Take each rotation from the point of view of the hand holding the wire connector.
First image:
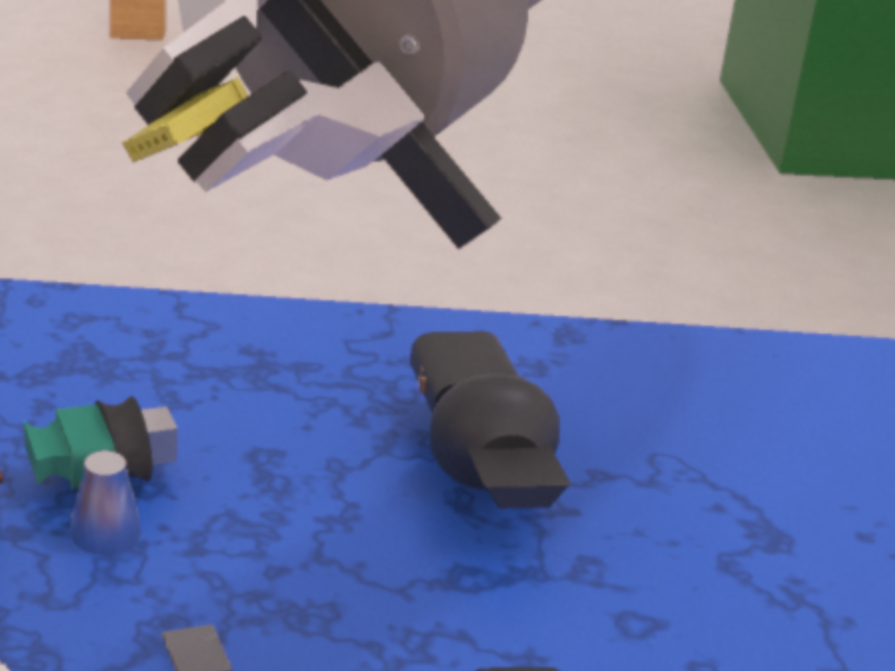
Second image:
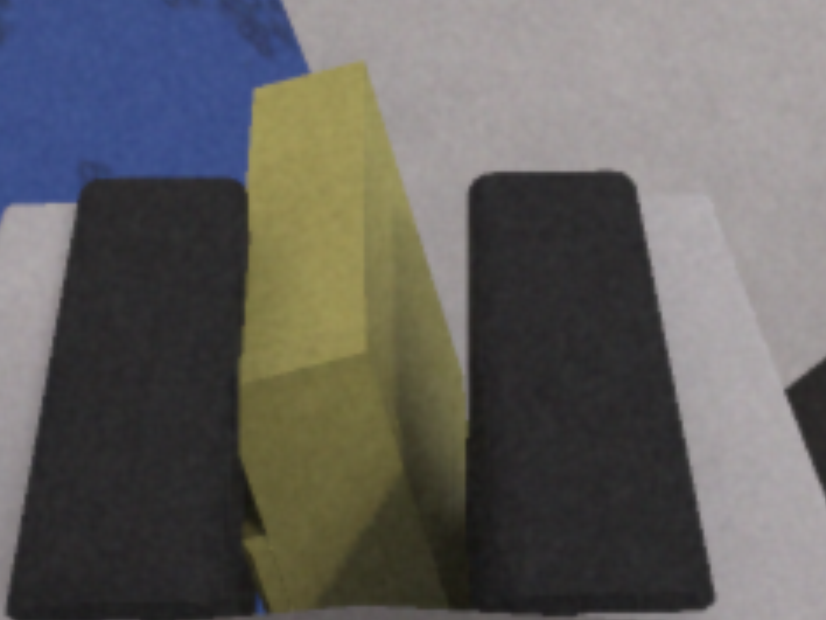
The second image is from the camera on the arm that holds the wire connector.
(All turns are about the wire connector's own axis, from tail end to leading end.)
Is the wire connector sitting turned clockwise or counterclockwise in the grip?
Counterclockwise
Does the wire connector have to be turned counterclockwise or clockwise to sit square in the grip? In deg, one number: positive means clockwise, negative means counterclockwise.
15
